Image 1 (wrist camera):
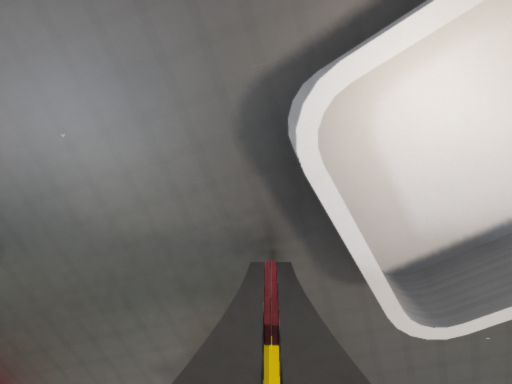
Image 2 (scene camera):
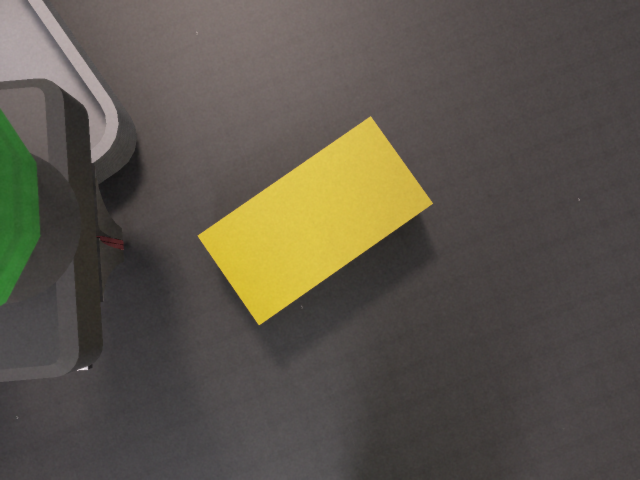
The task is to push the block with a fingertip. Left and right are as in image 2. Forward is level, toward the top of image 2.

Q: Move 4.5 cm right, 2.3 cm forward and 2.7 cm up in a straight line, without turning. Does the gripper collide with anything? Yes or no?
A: No
